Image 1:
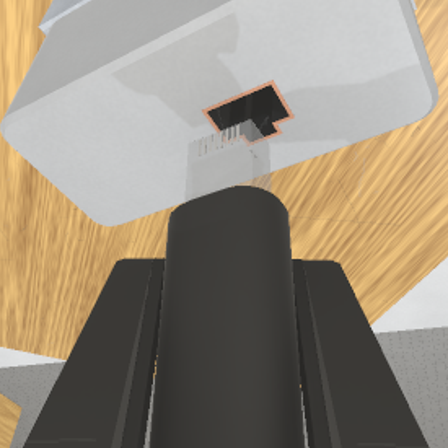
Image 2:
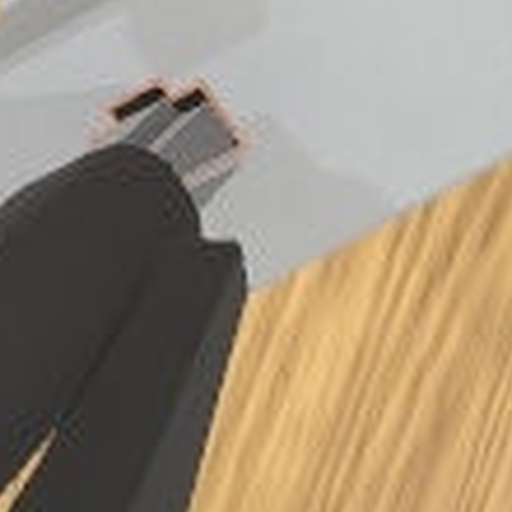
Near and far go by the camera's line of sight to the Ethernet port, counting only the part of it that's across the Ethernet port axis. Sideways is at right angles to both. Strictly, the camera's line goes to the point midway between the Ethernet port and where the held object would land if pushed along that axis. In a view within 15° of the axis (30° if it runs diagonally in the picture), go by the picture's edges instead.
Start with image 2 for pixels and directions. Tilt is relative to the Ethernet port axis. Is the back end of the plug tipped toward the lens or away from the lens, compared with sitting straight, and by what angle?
Toward the lens, 3°

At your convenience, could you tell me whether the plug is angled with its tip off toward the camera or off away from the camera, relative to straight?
Away

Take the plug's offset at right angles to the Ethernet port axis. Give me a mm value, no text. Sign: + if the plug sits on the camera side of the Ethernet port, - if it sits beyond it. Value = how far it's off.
3.1

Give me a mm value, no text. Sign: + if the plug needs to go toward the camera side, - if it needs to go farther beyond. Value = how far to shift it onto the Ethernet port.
-3.1

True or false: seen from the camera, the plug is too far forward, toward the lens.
True

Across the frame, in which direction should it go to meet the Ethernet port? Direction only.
left

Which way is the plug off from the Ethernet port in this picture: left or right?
right

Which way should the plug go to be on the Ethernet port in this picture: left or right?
left

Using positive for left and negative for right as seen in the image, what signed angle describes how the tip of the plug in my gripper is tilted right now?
-6°
